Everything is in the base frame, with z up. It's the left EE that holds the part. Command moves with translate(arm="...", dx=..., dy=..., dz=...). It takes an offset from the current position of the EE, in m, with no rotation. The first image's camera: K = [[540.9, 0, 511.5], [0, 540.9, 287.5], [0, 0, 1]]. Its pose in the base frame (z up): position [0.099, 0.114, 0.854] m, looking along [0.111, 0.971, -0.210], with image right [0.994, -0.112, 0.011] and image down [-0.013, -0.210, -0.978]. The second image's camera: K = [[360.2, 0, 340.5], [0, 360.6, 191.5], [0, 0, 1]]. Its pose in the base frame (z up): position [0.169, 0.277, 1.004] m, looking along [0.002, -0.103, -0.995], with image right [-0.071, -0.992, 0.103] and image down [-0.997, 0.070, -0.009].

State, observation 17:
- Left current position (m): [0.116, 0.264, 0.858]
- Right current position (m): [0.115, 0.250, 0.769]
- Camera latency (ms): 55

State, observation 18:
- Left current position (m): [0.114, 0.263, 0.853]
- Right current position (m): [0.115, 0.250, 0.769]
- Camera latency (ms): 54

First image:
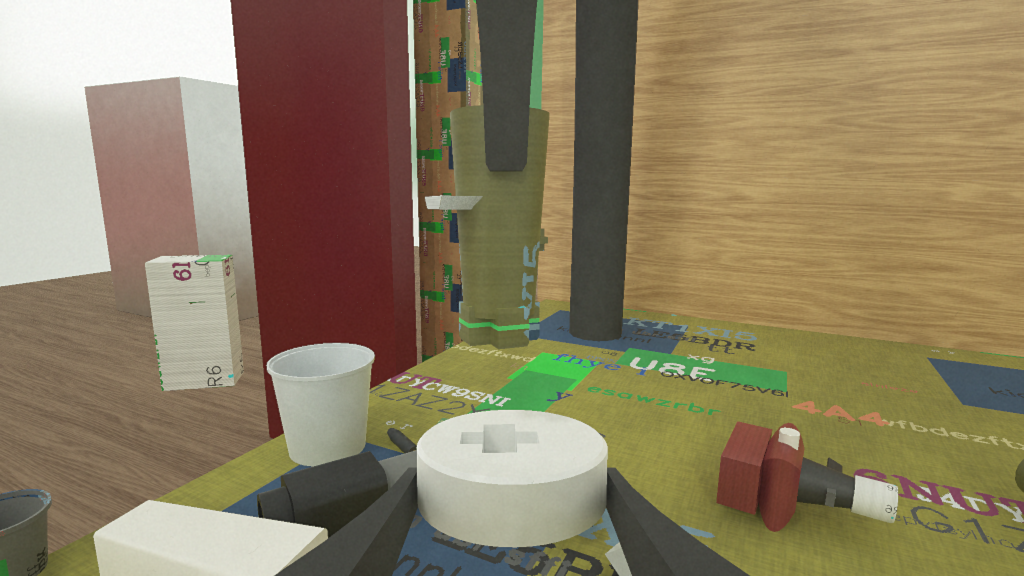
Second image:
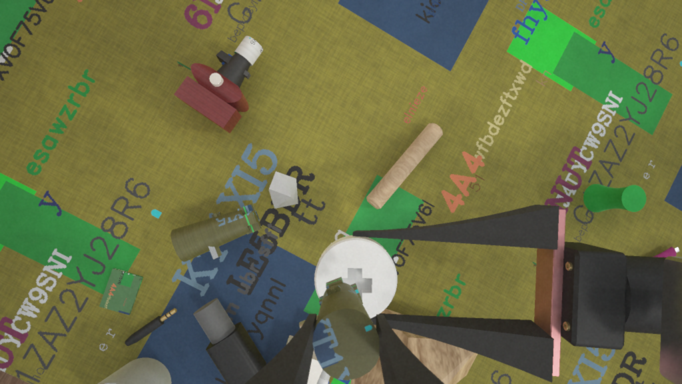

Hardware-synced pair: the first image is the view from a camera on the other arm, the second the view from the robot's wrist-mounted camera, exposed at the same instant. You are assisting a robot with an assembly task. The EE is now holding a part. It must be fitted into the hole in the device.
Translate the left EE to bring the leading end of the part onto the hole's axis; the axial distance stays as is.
translate(arm="left", dx=-0.001, dy=-0.008, dz=0.001)

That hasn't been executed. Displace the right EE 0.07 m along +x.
translate(arm="right", dx=0.070, dy=0.000, dz=0.000)

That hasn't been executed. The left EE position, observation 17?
[0.116, 0.264, 0.858]
